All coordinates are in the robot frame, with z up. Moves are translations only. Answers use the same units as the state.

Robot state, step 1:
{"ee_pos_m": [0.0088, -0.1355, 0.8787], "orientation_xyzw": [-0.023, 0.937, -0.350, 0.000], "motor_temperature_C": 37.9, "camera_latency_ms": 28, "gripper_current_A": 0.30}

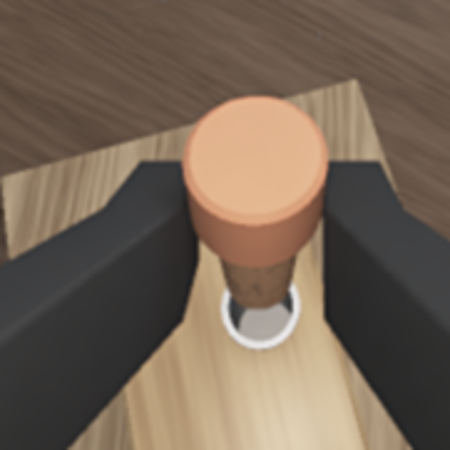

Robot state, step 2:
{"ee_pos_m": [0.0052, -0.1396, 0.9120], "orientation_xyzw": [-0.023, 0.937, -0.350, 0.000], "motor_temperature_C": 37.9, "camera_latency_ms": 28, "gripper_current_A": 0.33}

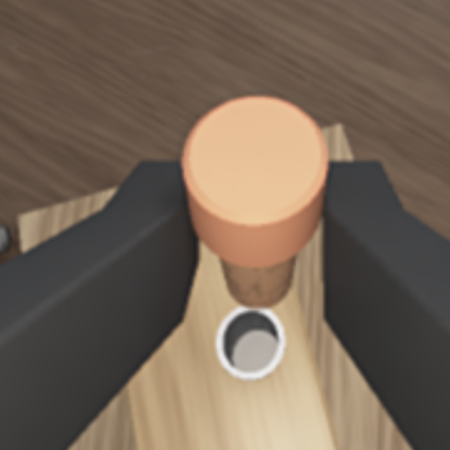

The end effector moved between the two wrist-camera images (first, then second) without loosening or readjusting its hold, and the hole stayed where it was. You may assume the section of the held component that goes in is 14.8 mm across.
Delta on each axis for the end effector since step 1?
[-0.0036, -0.0041, 0.0333]
